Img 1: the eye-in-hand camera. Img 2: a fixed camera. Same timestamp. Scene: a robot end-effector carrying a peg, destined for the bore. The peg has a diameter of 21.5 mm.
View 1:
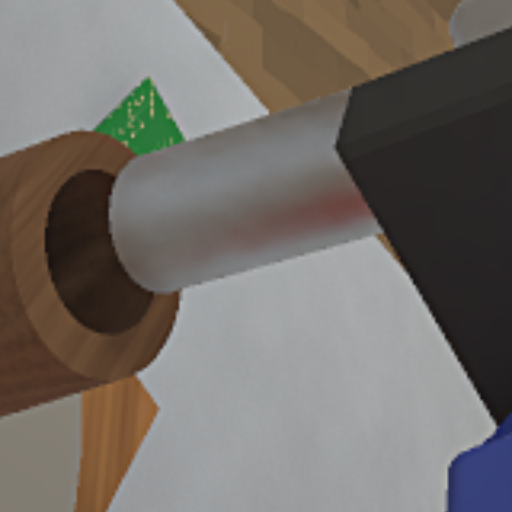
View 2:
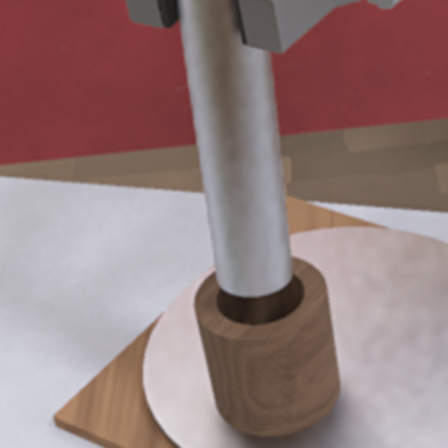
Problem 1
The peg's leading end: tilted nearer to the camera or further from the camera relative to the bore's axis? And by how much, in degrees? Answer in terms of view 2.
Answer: Nearer, 3 degrees
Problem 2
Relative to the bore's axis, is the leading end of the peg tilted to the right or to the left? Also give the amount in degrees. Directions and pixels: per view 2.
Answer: Left, 3 degrees
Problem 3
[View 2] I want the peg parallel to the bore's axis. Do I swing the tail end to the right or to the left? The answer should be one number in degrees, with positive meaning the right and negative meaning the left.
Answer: -3
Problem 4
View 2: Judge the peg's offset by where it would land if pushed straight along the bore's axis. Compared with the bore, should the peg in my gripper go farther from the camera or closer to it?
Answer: It should go farther from the camera.
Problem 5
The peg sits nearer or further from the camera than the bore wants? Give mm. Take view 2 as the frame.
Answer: Nearer, 1.6 mm.
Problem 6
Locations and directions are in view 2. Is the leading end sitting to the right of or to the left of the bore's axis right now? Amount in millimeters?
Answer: Left, 0.4 mm
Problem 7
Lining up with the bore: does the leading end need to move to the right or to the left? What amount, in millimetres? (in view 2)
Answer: Right, 0.4 mm
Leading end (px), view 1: (159, 222)
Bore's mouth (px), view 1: (105, 249)
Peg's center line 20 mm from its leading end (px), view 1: (269, 189)
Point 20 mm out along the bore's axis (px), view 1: (217, 211)
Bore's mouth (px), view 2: (260, 295)
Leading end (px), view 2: (255, 273)
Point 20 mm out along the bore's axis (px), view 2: (250, 240)
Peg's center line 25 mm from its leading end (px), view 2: (245, 198)
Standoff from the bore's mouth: 9.5 mm
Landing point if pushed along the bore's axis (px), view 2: (259, 299)
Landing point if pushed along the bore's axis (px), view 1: (107, 239)
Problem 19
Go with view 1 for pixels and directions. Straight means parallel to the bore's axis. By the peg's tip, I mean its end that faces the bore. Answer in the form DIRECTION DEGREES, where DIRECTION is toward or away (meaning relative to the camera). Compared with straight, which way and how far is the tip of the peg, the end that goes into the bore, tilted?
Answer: away 4
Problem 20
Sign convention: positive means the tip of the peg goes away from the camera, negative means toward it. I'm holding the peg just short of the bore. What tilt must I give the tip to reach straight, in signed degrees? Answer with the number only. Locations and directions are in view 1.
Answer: -4
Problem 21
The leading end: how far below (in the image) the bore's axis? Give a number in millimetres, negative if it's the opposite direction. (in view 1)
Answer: -1.4
